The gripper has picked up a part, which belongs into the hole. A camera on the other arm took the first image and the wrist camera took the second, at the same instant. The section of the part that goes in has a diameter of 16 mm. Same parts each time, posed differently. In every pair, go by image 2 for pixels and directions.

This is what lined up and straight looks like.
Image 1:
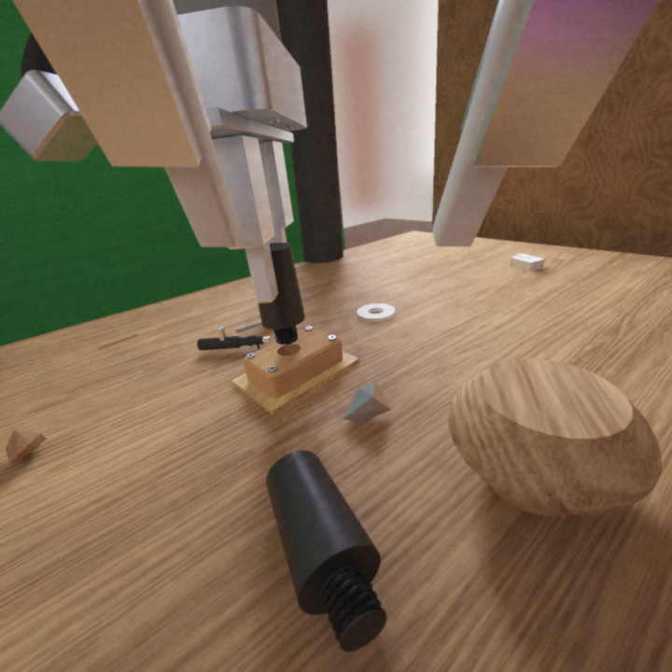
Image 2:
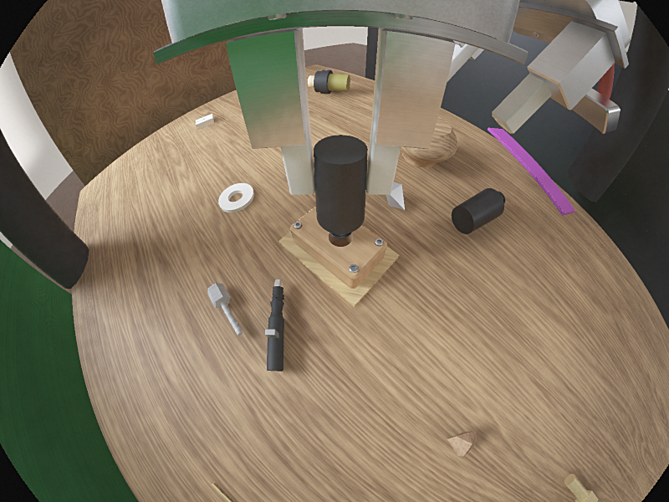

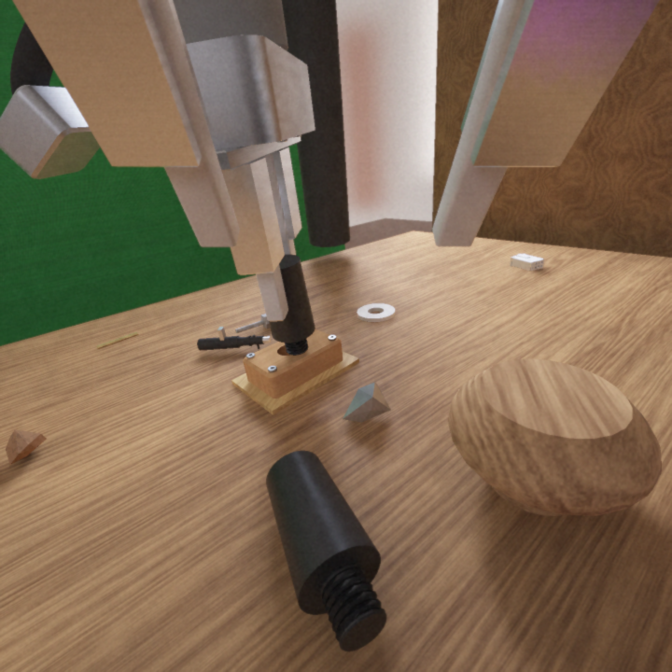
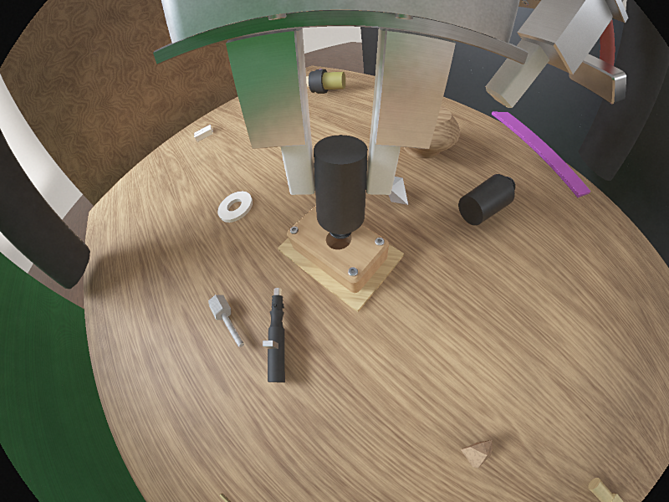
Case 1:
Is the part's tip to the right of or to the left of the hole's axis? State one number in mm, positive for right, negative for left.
2.3
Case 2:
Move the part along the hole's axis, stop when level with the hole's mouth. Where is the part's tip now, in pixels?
(340, 230)
